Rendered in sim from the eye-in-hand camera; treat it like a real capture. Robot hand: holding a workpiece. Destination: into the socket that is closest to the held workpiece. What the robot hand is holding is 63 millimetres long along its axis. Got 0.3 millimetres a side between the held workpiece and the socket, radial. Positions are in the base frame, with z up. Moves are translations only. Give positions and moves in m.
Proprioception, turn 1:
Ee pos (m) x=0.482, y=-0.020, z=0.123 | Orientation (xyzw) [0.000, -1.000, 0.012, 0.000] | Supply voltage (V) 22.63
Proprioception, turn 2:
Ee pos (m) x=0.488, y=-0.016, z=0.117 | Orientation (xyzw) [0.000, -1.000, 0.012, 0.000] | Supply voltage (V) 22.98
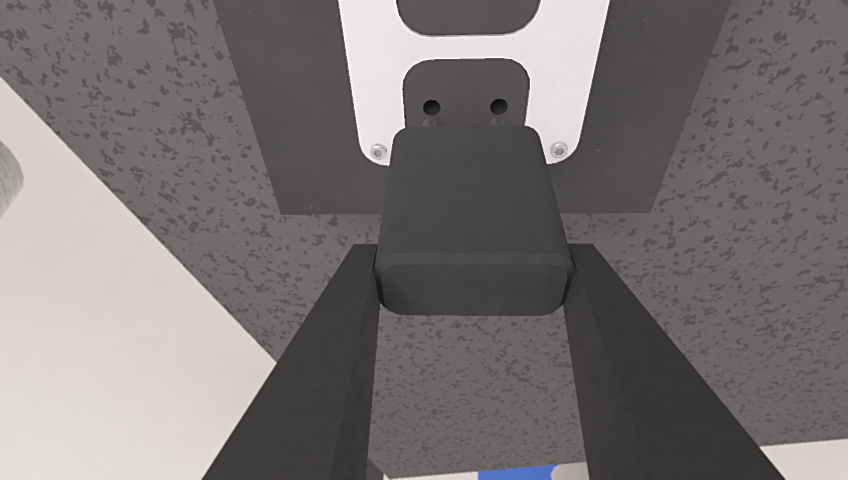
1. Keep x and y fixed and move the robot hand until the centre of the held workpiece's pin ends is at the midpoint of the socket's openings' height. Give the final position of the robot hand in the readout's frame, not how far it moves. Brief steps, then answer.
Now at x=0.488, y=-0.016, z=0.117
Move by x=0.000, y=0.000, z=-0.002
x: 0.488 + 0.000 = 0.488
y: -0.016 + 0.000 = -0.016
z: 0.117 - 0.002 = 0.115
=> x=0.488, y=-0.016, z=0.115
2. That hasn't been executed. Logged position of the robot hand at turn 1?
x=0.482, y=-0.020, z=0.123
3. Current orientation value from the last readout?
[0.000, -1.000, 0.012, 0.000]
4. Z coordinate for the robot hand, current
0.117
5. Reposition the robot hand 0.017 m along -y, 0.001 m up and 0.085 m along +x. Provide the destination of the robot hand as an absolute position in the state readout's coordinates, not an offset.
x=0.573, y=-0.033, z=0.118
